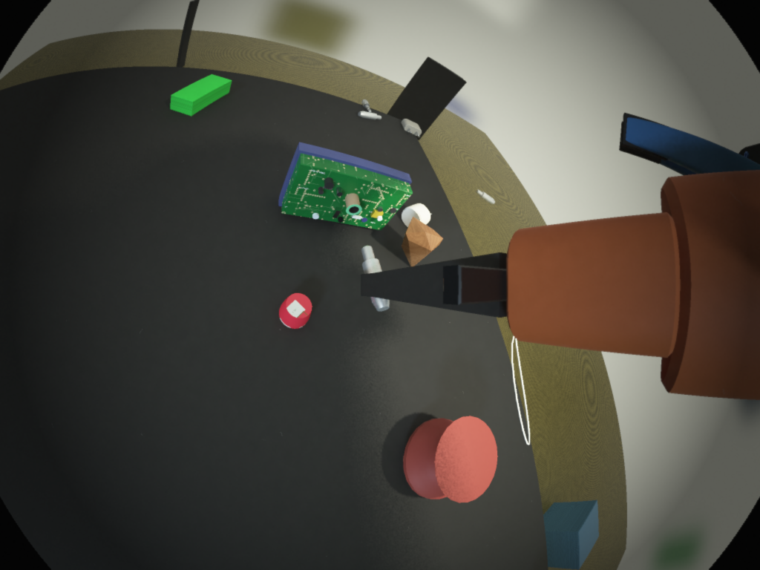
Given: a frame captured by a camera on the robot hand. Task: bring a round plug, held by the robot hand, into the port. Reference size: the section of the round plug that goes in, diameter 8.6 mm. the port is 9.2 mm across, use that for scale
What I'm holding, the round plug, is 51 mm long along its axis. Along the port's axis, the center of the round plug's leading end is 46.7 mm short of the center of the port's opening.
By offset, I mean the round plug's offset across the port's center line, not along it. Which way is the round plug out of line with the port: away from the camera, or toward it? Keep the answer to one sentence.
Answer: It is out of line toward the camera.

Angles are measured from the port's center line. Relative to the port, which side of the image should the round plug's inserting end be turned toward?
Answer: Right
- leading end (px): [366, 247]
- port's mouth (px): [353, 209]
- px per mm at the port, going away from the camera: 0.7
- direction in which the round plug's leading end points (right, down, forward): [-0.25, -0.89, 0.38]
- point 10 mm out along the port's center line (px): [355, 218]
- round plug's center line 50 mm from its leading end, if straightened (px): [378, 307]
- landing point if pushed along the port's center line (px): [357, 203]
